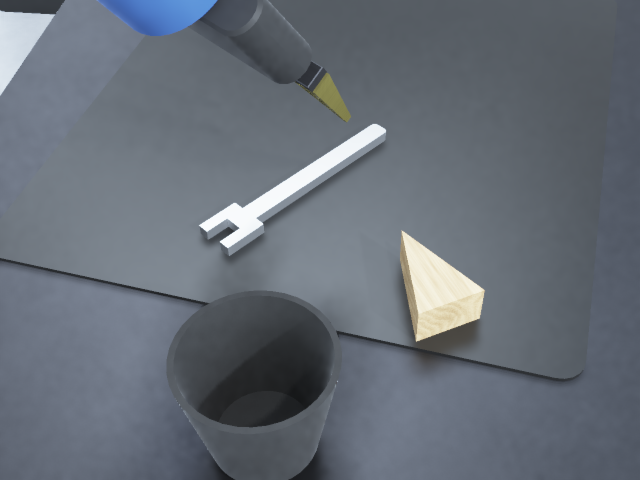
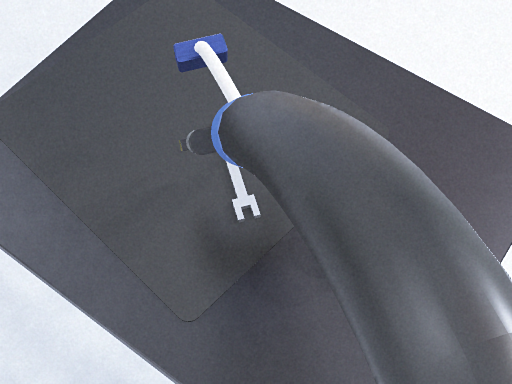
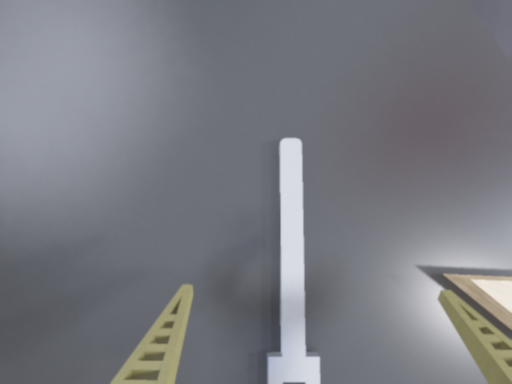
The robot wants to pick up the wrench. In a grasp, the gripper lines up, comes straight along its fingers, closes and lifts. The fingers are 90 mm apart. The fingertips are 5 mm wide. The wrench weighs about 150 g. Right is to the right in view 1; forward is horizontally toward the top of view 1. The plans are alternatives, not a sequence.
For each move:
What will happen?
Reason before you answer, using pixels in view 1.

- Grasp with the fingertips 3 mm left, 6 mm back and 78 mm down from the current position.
Open fingertips: [254, 154] and [340, 215]
Their height above the table: 7 mm
Way in: clear.
The fingers overlap it by 3 mm from their tips.
Width at the pads: 13 mm
Once gripped, the pads press on it head-on.
Weight: about 150 g
Center of mass: [295, 187]
The pads can hold that.
Answer: It's held firmly, and lifts cleanly.

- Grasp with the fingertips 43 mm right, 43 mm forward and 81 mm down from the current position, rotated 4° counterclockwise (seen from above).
Open fingertips: [316, 116] and [407, 168]
Their height above the table: 4 mm
Way in: clear.
The fingers overlap it by 6 mm from their tips.
Width at the pads: 12 mm
Once gripped, the pads press on it head-on.
Weight: about 150 g
Center of mass: [295, 187]
The pads can hold that.
Answer: It's held firmly, and lifts cleanly.
